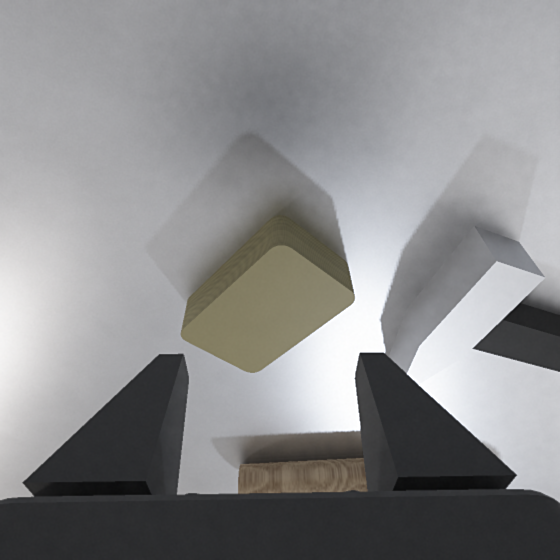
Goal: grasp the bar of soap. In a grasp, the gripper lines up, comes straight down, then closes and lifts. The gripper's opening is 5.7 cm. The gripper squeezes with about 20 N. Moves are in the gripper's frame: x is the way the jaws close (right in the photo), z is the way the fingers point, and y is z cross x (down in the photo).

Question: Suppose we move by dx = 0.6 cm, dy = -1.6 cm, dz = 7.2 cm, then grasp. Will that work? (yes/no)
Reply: no

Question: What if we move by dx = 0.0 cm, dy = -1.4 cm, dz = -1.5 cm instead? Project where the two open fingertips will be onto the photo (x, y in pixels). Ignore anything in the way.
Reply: (172, 379) and (370, 377)

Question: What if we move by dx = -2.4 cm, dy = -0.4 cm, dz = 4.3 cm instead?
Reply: (139, 273) and (281, 272)

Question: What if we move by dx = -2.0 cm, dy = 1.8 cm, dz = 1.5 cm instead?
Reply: (146, 364) and (293, 362)

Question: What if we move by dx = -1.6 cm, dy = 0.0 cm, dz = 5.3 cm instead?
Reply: (166, 266) and (300, 265)

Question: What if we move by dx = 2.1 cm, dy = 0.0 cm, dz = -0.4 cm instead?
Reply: (250, 375) and (423, 373)

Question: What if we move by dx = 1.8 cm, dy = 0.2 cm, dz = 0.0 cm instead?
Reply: (241, 368) and (408, 366)

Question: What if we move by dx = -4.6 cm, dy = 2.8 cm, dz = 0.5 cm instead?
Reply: (78, 401) and (226, 399)
